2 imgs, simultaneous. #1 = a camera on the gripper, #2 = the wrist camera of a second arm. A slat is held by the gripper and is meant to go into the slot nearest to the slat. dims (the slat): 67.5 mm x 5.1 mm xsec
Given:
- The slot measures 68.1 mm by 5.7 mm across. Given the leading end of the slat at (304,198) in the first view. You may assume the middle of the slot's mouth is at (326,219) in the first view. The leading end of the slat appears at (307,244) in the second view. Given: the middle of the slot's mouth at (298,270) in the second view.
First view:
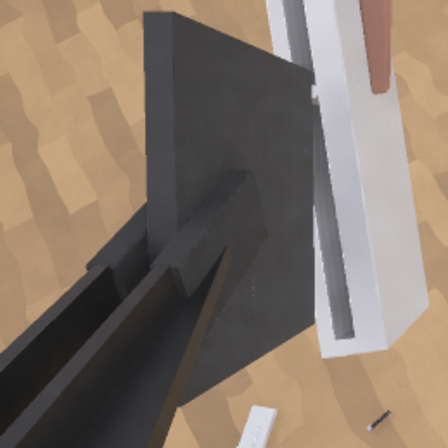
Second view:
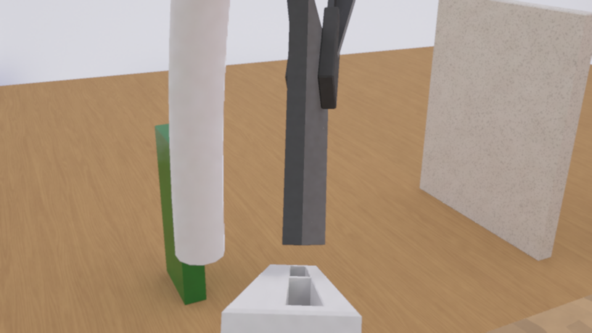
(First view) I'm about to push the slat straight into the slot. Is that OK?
Not yet. Roll the slat 8.1° anticlockwise, as seen from its rear end. Shift the slat 6.6 mm toward the bottom of the picture and 2.4 mm nearer to the camera. Then push it straight in.
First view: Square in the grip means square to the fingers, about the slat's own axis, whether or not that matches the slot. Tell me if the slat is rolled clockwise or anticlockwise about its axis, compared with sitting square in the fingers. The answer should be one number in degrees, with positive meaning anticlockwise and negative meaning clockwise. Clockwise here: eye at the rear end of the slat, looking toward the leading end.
0.0
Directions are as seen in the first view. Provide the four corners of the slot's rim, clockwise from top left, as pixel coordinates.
(297,99), (317,96), (355,337), (335,340)
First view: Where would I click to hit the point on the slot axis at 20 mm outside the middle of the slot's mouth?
(302,224)
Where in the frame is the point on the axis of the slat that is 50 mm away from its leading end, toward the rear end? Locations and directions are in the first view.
(220,205)
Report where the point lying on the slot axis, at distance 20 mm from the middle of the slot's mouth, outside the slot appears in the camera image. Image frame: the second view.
(300,208)
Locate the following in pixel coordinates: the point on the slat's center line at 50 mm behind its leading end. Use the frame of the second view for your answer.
(311,89)
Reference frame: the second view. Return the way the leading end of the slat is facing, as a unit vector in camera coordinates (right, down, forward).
[-0.03, 0.99, -0.13]
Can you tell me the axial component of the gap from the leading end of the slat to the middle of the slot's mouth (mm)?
8.2 mm
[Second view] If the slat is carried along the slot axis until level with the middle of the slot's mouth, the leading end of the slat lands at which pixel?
(306,271)
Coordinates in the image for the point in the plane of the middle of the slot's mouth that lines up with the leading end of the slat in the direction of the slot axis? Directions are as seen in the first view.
(314,197)
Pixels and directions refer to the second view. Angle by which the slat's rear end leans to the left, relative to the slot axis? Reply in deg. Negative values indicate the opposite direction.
0.0
